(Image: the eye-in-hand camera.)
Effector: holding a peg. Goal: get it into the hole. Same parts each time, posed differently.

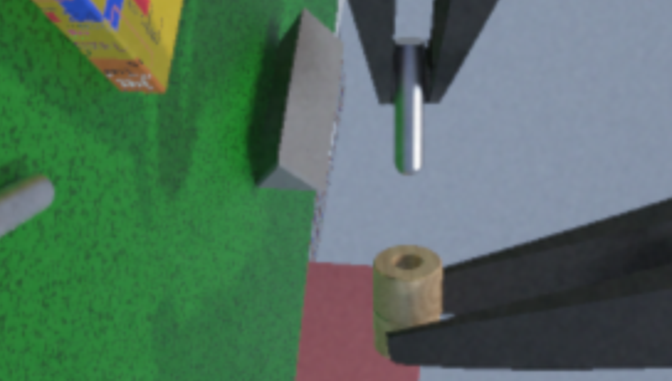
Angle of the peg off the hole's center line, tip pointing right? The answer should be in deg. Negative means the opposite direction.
0.0
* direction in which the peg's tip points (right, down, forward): [0.01, 0.94, 0.34]
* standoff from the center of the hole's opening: 22.0 mm

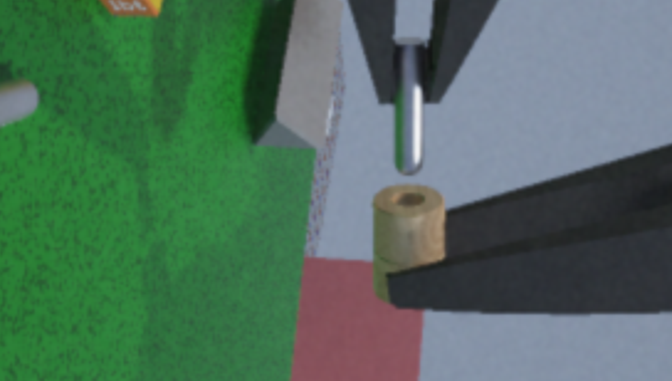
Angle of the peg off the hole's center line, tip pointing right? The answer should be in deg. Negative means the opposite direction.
0.0
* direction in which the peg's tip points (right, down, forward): [0.01, 0.94, 0.34]
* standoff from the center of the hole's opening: 5.9 mm
